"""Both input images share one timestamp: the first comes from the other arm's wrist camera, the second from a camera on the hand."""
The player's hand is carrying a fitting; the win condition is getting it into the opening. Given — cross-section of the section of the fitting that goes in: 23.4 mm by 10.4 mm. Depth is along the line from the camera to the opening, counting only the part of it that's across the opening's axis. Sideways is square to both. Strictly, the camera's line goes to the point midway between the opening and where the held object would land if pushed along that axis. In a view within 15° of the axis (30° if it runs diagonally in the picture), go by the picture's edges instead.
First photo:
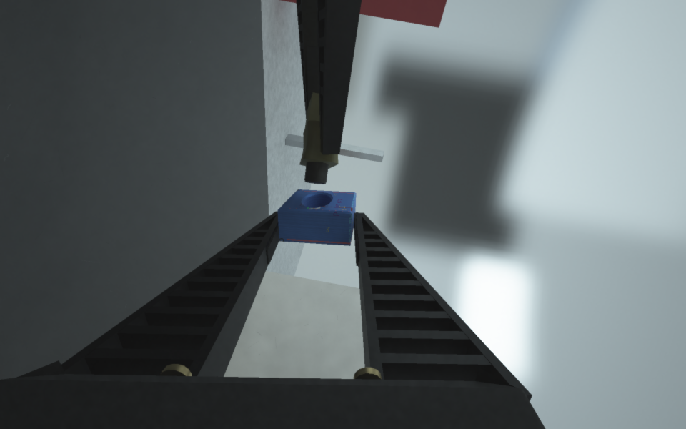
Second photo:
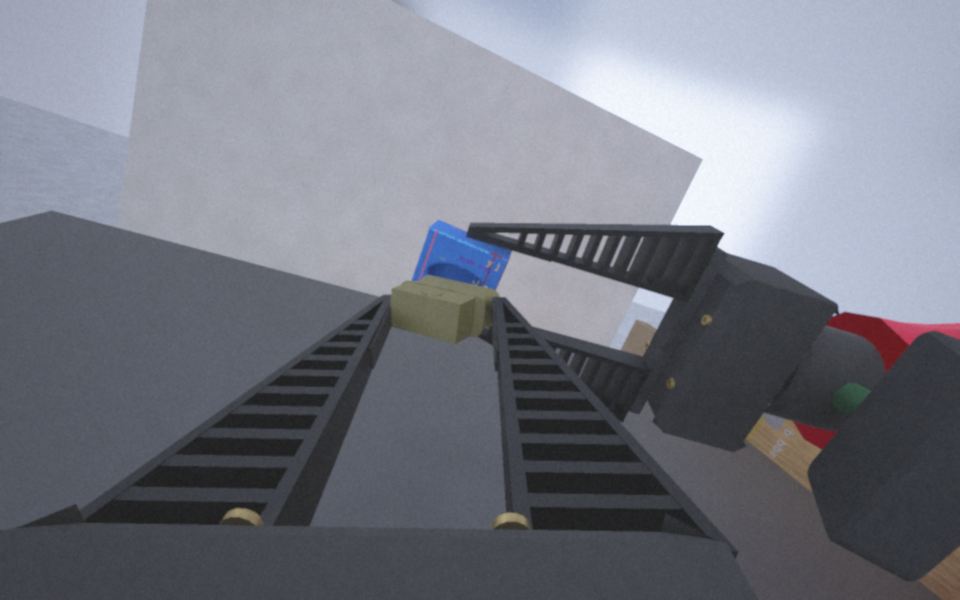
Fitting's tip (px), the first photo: (315, 182)
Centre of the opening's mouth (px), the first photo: (317, 199)
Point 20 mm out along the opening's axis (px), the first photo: (317, 160)
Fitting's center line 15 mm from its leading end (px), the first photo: (318, 151)
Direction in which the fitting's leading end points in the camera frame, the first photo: [-0.12, 0.99, 0.05]
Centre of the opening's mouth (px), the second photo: (455, 282)
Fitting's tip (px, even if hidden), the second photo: (466, 296)
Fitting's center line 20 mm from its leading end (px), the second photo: (445, 305)
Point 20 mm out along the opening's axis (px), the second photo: (445, 298)
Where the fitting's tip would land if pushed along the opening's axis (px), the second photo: (470, 288)
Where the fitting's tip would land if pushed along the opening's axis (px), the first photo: (315, 203)

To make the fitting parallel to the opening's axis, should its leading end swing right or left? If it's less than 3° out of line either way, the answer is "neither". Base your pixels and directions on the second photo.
Left

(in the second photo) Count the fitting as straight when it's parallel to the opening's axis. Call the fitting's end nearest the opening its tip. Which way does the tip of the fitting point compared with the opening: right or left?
Right

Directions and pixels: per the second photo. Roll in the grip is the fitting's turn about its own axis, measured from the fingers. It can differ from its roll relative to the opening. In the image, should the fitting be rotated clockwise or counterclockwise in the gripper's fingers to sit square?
counterclockwise

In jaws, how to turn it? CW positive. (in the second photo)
-6.8°

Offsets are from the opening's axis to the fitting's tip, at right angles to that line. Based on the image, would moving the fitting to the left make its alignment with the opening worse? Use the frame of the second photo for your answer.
No

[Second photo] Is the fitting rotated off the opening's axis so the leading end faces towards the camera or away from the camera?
Away

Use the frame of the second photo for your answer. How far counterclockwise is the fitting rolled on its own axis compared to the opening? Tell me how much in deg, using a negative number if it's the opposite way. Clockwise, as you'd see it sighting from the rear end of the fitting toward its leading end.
16.0

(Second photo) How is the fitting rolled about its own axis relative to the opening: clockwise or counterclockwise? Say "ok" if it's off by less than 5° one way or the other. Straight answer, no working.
Counterclockwise
